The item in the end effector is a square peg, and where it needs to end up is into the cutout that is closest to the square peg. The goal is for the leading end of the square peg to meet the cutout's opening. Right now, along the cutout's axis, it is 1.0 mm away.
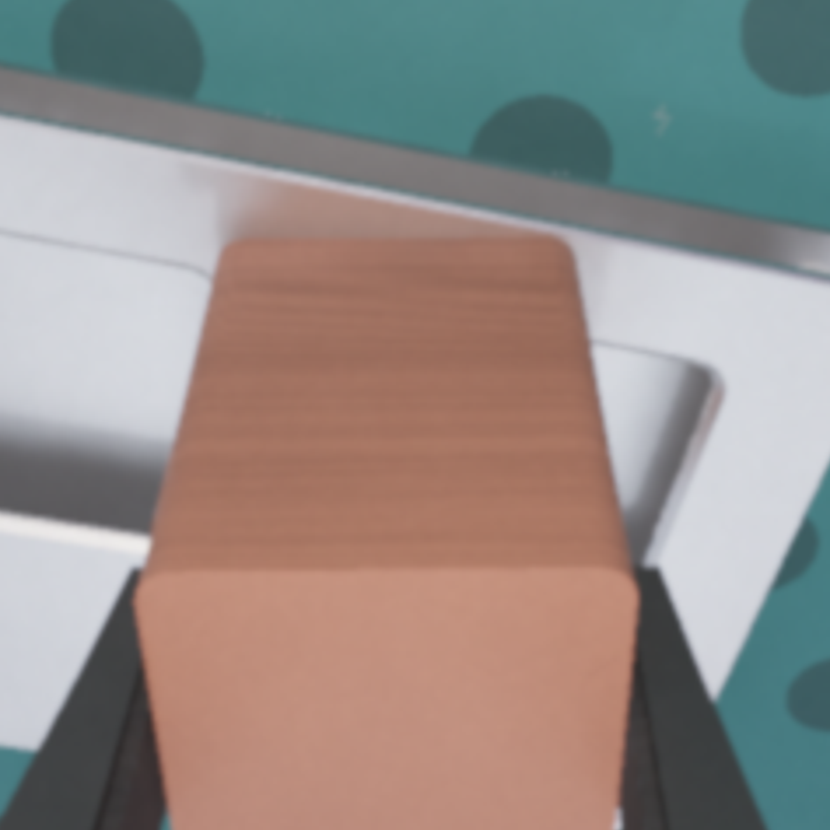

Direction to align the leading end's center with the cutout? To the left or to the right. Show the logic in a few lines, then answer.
Leading end at [400, 392], cutout at [512, 478]
Gap along the axis ≈ 1.0 mm
Pushed straight in, it lands at [400, 386]
Its miss has a component of 111.0 px to the left
Scale that way ≈ 10.64 px/mm
Offset = 111.0 / 10.64 = 10.4 mm
Answer: right
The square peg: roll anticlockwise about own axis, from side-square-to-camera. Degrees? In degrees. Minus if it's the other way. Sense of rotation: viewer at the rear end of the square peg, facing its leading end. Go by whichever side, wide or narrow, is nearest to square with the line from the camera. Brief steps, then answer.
Across its leading end, its midline runs from [229, 394] to [570, 391]
Square to the camera, that would run from [229, 388] to [569, 397]
So it's rolled about 2° anticlockwise
Answer: 2
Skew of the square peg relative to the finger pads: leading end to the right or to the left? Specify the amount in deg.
left, 1°
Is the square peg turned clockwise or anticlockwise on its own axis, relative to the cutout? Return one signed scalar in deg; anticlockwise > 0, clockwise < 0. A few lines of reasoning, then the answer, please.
Across its leading end, its midline runs from [229, 394] to [570, 391]
Matched to the cutout, that would run from [230, 362] to [564, 421]
So it's rolled about 12° anticlockwise
Answer: 12
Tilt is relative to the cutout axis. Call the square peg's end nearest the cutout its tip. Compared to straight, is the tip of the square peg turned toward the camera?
No
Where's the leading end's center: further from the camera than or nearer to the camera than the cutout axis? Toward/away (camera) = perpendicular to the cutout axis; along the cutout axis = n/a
nearer
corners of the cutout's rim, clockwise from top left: [380, 309], [724, 373], [624, 621], [322, 573]
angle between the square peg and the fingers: 2°
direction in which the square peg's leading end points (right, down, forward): [-0.02, -0.59, 0.80]
